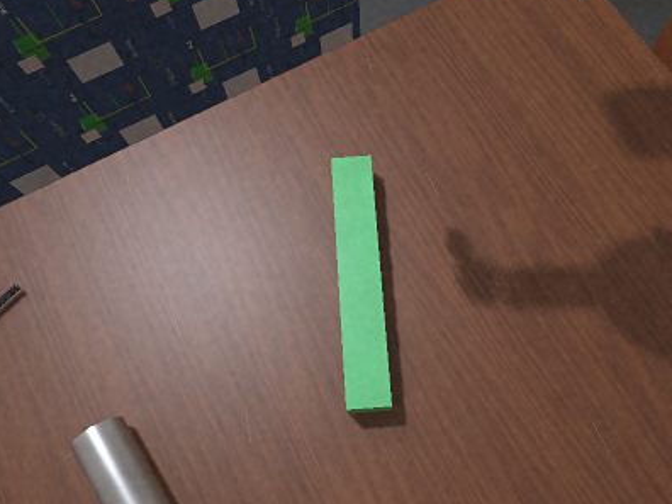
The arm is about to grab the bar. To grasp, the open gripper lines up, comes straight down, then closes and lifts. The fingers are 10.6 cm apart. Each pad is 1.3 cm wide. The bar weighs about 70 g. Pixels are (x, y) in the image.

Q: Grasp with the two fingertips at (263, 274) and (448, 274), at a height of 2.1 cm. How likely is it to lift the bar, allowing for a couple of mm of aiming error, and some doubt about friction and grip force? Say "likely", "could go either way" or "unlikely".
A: could go either way
